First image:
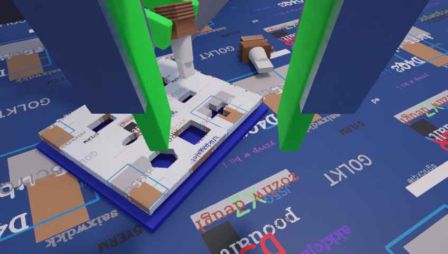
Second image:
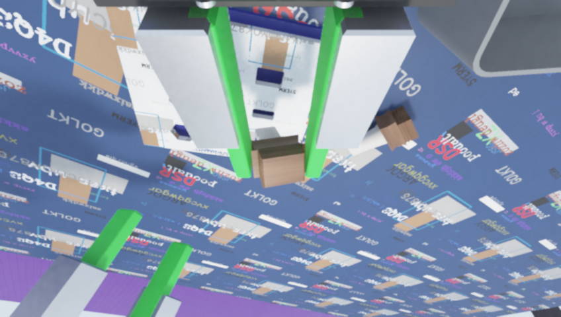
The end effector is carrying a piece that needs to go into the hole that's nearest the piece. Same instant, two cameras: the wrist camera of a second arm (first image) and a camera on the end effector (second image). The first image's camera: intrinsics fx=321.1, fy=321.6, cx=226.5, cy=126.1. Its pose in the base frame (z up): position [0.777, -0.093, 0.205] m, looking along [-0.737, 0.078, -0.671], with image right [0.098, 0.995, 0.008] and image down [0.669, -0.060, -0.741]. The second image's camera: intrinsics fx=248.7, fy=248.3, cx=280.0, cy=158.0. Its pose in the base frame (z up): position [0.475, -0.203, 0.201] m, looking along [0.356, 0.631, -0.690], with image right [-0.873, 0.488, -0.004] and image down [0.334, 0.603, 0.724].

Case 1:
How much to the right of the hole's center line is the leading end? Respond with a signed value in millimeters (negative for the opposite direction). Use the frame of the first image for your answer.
2.0
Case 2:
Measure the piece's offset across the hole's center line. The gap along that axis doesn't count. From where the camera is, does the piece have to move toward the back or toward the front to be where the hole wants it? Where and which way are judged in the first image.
front
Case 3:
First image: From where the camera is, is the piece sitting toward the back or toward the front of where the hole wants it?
back
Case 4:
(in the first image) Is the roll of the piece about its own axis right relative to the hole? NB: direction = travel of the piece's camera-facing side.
Yes
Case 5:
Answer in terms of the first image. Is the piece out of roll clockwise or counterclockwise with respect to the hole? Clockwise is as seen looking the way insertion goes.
Counterclockwise
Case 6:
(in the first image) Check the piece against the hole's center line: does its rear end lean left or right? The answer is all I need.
Left
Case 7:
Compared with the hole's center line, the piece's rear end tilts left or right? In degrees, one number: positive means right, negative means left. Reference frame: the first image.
-6
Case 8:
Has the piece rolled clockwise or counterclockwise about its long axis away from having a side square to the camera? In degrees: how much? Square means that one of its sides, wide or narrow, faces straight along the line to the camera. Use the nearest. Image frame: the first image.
Clockwise, 34 degrees
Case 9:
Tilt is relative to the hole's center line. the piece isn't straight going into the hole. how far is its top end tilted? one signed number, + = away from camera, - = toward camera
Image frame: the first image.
+21°
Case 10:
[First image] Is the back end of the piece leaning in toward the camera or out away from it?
away
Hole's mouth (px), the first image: [187, 96]
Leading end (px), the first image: [187, 76]
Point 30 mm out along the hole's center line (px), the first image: [184, 66]
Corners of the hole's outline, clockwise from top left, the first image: [176, 99], [190, 89], [197, 92], [184, 102]
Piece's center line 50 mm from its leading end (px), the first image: [175, 14]
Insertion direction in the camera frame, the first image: [-0.01, 0.74, 0.67]
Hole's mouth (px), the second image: [263, 114]
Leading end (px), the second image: [265, 130]
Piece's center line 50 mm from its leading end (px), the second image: [280, 163]
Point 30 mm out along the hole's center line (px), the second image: [261, 139]
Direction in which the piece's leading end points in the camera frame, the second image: [-0.24, -0.48, 0.84]
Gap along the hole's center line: 19.3 mm
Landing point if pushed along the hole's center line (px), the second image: [266, 115]
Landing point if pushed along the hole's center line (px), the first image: [189, 94]
